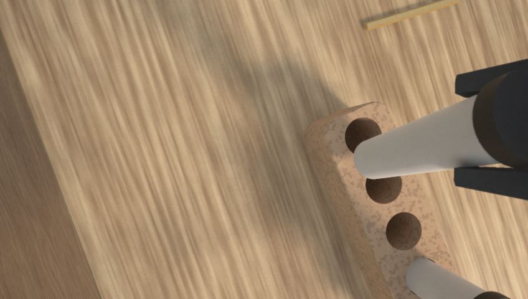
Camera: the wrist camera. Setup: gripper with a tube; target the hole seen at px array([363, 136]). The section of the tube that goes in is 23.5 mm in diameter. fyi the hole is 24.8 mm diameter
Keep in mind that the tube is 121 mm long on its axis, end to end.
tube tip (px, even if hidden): (371, 159)
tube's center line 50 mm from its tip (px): (413, 148)
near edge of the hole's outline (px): (344, 136)
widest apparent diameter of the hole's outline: 39 px
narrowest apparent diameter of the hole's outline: 37 px
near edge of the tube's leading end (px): (354, 158)
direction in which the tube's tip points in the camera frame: [-0.12, 0.14, 0.98]
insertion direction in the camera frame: [-0.16, -0.01, 0.99]
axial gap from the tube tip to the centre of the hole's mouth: 1.39 cm
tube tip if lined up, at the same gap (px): (372, 136)
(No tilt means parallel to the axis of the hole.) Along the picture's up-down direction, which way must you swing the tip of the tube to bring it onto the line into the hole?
Upward
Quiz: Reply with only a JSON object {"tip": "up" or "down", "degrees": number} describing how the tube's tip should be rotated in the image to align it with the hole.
{"tip": "up", "degrees": 8}
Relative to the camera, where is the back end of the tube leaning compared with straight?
Toward the camera
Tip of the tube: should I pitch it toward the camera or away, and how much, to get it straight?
Toward, 2°
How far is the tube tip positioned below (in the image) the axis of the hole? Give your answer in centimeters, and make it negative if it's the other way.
1.34
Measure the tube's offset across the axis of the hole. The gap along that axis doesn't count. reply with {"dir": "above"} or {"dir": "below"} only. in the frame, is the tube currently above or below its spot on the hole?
{"dir": "below"}
